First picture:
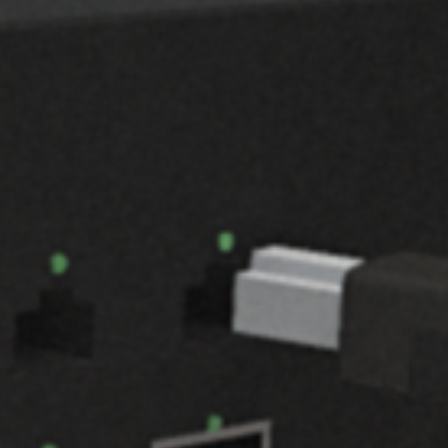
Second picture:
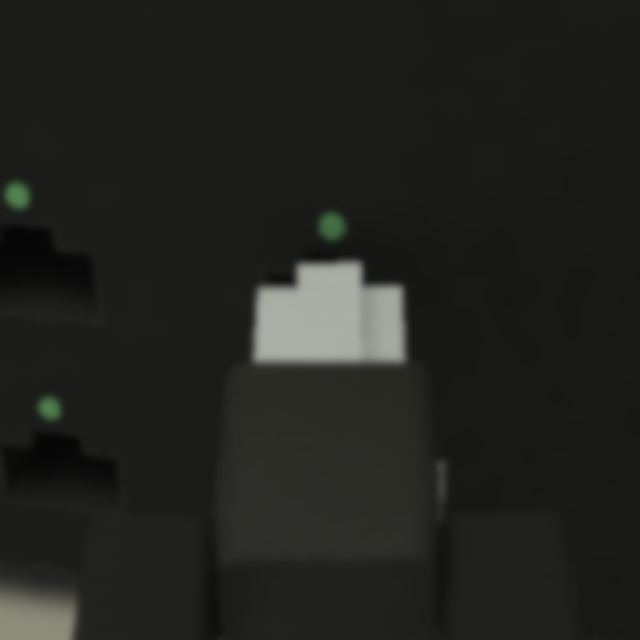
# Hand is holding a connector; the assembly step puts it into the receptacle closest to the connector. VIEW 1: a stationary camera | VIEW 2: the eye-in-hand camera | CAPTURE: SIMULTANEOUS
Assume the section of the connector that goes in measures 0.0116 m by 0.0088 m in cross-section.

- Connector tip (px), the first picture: (259, 295)
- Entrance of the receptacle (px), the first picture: (219, 311)
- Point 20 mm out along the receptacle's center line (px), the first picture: (345, 343)
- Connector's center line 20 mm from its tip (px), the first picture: (408, 320)
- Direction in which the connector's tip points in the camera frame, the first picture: [-0.84, -0.17, 0.52]
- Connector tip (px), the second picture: (330, 321)
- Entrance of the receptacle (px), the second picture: (333, 313)
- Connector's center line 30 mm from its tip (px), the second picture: (328, 556)
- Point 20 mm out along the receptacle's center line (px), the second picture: (282, 454)
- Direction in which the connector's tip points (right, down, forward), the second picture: [0.01, -0.70, 0.71]
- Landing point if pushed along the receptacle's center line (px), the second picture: (343, 285)
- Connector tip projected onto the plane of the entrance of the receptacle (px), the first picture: (226, 287)

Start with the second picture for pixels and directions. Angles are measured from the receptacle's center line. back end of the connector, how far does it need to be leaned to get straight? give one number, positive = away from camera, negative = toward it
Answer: +4°

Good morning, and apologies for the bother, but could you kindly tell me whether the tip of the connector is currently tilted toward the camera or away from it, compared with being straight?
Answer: Away

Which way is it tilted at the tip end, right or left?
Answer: left

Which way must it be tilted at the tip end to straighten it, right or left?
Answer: right

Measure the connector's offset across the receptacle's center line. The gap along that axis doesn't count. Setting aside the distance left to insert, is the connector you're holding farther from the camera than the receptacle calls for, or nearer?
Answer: Nearer

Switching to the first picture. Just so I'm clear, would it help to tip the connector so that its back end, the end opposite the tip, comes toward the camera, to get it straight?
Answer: Yes

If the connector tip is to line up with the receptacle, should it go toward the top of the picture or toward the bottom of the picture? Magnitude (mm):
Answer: Down, 3.0 mm
